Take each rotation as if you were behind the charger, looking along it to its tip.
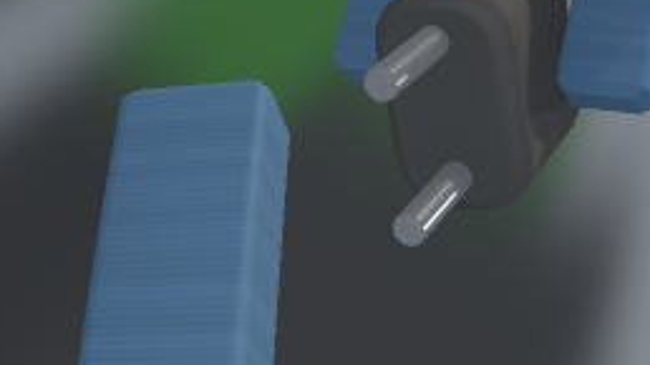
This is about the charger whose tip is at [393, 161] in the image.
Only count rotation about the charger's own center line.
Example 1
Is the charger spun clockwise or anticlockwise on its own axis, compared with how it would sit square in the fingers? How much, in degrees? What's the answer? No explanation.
7.7° clockwise

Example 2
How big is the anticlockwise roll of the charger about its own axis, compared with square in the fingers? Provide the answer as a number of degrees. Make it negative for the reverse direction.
-7.7
